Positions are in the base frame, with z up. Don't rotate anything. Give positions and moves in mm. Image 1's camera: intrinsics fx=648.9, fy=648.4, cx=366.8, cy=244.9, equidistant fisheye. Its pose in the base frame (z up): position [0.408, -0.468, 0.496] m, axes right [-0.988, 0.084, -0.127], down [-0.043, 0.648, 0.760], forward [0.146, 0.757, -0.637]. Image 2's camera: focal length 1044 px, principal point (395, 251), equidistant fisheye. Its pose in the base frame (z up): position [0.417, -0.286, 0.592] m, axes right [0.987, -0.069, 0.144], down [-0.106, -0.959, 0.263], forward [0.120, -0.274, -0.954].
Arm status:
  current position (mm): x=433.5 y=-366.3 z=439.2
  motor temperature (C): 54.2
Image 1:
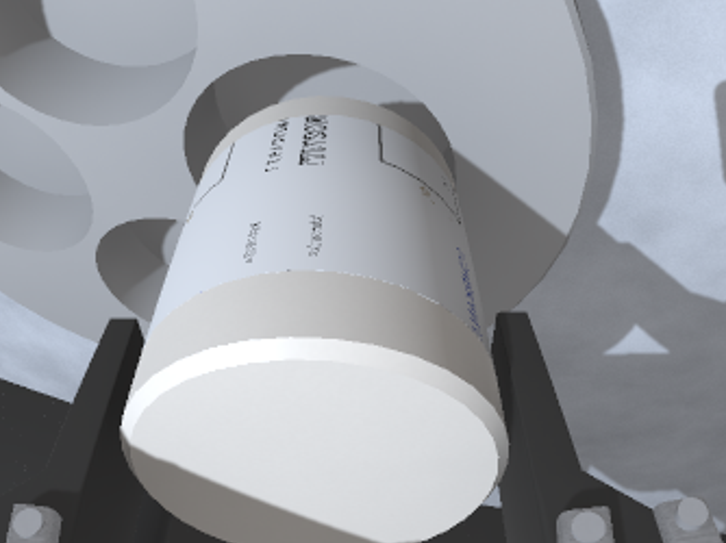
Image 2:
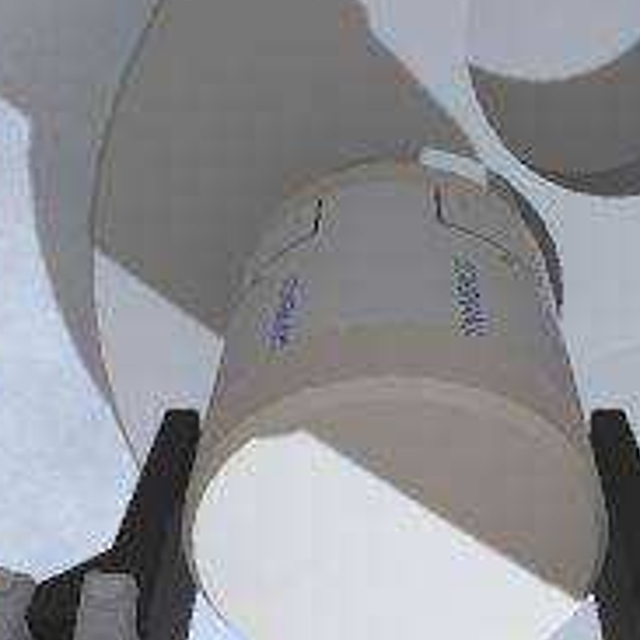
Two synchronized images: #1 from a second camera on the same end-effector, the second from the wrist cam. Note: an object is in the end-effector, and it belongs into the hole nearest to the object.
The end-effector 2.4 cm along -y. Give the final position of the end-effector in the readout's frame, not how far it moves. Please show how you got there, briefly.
Now at x=433.5 y=-366.3 z=439.2
Move by x=0.0 y=-24.0 z=0.0
x: 433.5 + 0.0 = 433.5
y: -366.3 - 24.0 = -390.3
z: 439.2 + 0.0 = 439.2
=> x=433.5 y=-390.3 z=439.2

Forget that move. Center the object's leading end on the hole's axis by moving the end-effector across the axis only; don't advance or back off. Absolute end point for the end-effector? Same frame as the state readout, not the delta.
x=437.2 y=-371.3 z=439.2
